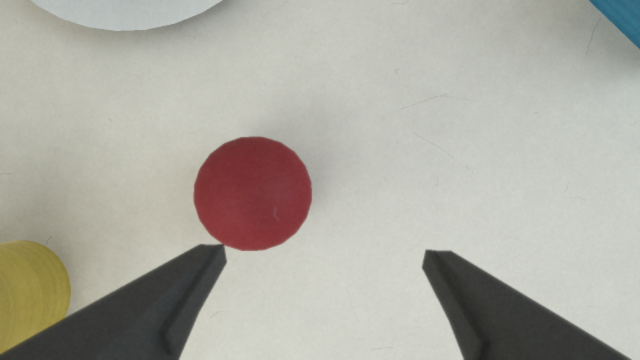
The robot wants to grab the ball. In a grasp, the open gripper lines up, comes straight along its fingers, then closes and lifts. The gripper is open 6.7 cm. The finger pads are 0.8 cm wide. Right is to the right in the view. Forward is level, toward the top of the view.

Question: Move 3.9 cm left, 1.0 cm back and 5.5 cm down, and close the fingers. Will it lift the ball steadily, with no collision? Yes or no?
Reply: No
